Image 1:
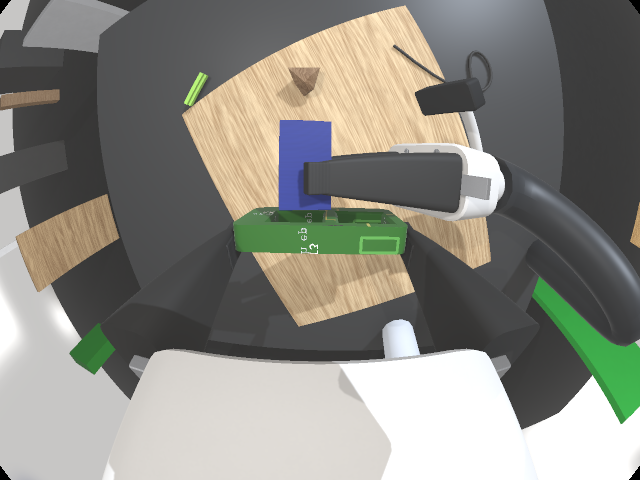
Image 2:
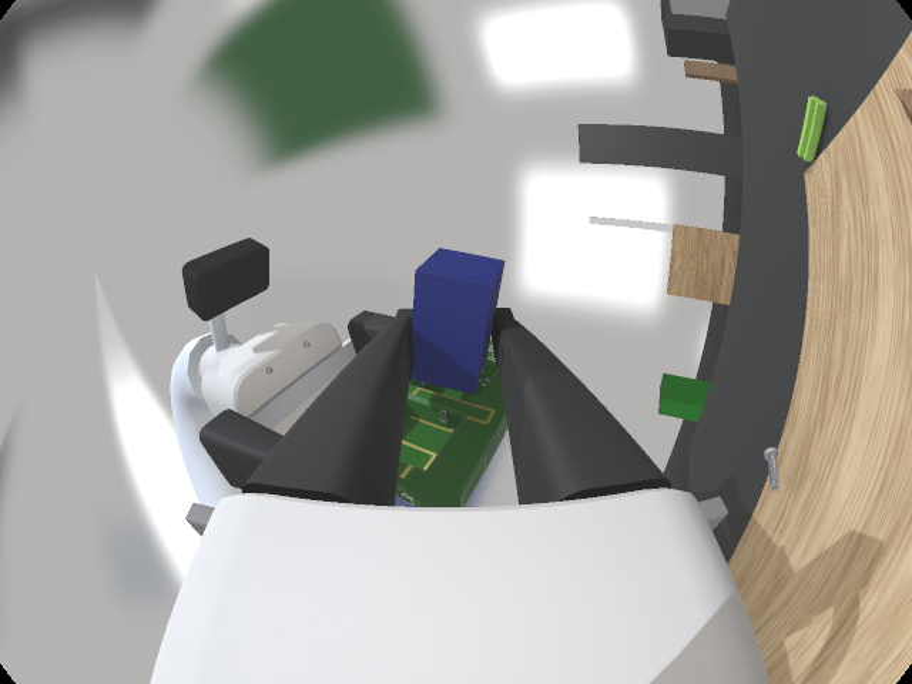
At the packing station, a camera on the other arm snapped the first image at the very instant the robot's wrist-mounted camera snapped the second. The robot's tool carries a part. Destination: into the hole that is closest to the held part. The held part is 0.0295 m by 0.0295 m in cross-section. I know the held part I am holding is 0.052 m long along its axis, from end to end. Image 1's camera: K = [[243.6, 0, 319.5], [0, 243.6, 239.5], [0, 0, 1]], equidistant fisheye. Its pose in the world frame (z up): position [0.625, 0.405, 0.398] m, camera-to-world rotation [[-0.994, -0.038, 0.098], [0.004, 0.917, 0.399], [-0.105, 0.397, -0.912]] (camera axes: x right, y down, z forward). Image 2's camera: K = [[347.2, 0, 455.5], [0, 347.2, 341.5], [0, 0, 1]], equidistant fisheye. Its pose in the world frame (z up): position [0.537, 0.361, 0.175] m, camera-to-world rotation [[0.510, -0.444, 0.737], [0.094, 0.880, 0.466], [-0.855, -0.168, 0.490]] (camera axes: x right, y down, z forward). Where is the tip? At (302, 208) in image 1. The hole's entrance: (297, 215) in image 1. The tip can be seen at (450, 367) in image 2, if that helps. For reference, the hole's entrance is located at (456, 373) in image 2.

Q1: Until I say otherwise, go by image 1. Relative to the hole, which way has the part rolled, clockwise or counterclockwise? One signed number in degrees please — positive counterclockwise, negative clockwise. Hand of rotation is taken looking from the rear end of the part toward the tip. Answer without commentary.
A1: 12
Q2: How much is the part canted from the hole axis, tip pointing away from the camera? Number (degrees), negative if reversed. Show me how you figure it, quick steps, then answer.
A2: If it were straight, the part would be seen about 80° from end-on
It's seen about 87° from end-on
Its rear end leans 87 - 80 = 7° away from the camera, so its tip points towards the camera
Answer: -7
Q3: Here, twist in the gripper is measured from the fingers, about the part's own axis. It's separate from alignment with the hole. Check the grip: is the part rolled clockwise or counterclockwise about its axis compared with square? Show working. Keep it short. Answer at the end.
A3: Across its tip, its midline runs from (278, 209) to (326, 208)
Square in the fingers, that would run from (279, 209) to (323, 208)
So it's rolled about 16° clockwise
Answer: clockwise
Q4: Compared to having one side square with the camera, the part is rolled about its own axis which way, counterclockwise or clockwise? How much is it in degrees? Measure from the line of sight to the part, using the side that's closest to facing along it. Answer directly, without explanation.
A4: 6° counterclockwise
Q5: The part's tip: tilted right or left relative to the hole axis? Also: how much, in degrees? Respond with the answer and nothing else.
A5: 1° left
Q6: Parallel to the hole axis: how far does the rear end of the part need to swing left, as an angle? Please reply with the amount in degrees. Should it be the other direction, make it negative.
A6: 1
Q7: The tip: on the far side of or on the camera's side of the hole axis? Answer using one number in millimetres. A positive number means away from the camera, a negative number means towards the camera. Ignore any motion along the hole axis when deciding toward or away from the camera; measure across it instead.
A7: -1.9
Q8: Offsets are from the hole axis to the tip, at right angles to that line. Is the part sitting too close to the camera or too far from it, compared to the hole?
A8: Too close
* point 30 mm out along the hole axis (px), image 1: (297, 167)
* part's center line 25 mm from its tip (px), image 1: (302, 168)
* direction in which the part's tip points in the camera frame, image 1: [-0.01, 0.98, 0.18]
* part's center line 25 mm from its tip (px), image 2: (456, 322)
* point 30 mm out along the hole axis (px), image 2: (456, 317)
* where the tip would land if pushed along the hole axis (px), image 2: (450, 375)
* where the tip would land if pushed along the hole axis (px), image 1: (302, 216)
